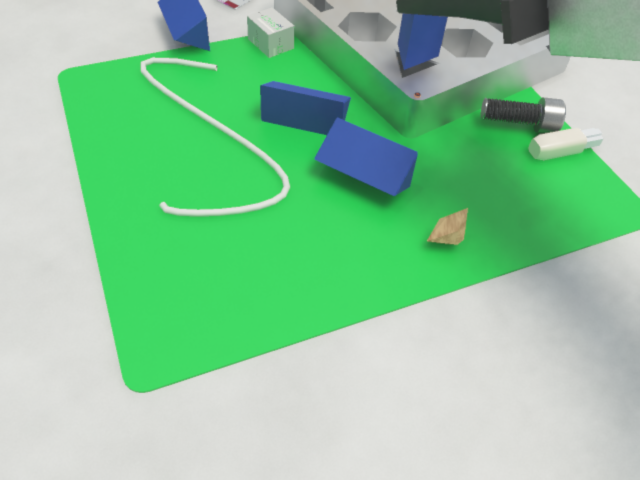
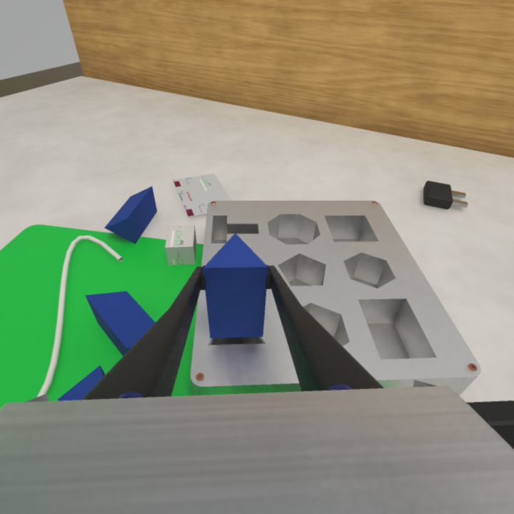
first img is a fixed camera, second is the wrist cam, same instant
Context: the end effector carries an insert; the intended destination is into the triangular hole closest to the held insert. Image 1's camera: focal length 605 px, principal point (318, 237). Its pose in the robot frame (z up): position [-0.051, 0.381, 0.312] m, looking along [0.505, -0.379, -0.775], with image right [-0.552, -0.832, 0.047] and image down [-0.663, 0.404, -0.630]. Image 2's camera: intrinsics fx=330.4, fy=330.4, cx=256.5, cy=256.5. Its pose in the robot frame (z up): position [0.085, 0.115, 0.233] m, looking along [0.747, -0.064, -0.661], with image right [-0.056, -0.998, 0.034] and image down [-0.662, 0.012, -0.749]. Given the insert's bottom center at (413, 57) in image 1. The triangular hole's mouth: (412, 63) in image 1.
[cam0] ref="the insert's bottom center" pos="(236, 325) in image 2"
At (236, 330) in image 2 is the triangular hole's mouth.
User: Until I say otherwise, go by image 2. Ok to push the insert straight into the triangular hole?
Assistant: Yes. It's lined up and straight, so push it straight in.
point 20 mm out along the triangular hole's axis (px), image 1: (417, 37)
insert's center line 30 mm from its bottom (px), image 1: (420, 18)
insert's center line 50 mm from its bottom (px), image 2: (235, 266)
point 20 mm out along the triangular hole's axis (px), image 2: (236, 309)
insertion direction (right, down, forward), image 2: [-0.03, 0.75, 0.66]
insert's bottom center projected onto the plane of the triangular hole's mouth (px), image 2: (236, 330)
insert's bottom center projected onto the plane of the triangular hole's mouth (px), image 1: (412, 63)
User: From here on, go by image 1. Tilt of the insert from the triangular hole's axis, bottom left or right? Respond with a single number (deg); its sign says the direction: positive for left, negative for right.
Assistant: 0
